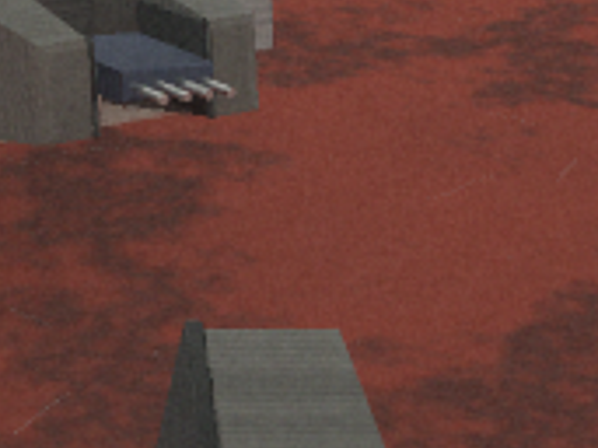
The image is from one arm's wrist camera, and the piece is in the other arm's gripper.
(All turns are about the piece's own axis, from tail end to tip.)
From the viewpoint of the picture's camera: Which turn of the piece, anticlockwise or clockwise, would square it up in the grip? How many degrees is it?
anticlockwise, 5°

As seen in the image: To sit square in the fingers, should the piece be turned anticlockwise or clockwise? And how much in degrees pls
anticlockwise, 5°

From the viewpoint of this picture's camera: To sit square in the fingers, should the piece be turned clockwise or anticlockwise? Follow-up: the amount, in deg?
anticlockwise, 5°
